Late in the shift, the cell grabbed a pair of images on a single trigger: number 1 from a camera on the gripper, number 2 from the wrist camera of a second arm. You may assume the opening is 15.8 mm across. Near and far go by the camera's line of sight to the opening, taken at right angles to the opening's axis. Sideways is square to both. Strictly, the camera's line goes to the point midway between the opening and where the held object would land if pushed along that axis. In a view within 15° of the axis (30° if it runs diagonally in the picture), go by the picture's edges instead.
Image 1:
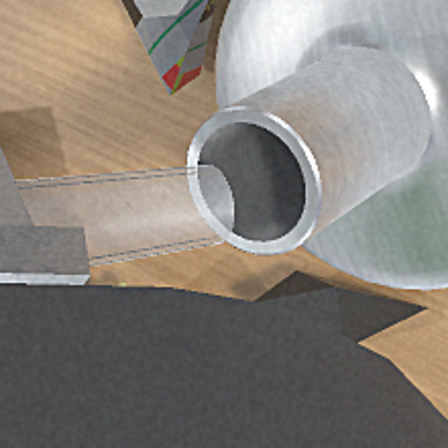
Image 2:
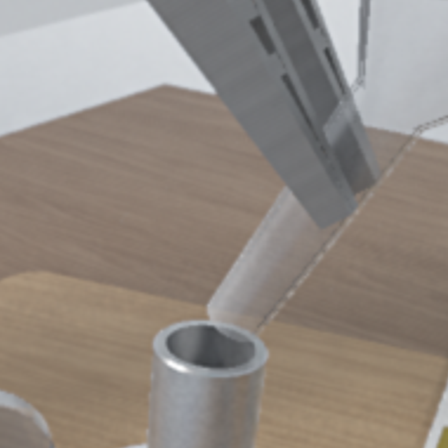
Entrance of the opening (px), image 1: (250, 182)
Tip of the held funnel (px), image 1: (211, 204)
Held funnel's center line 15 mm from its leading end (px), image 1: (108, 217)
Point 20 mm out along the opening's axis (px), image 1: (166, 232)
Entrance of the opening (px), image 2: (211, 346)
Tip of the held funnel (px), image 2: (233, 320)
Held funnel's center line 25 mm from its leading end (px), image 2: (310, 214)
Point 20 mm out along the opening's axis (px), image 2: (221, 238)
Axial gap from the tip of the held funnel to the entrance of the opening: 4.7 mm
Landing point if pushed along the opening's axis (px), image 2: (230, 344)
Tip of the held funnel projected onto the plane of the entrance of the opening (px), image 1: (230, 193)
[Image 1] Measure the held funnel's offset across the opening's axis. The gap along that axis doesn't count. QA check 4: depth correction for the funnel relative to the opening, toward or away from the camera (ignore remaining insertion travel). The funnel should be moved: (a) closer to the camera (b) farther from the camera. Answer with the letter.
a
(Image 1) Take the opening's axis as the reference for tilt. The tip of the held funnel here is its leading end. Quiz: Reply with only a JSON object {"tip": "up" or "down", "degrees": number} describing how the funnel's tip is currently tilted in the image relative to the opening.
{"tip": "down", "degrees": 19}
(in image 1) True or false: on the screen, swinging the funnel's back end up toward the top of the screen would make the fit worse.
True
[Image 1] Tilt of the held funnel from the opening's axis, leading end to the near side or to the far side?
Near side
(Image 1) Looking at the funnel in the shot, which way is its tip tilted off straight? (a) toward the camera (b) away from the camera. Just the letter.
a
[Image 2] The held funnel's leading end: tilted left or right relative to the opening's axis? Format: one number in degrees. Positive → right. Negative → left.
-24
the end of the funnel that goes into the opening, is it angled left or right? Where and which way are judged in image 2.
left
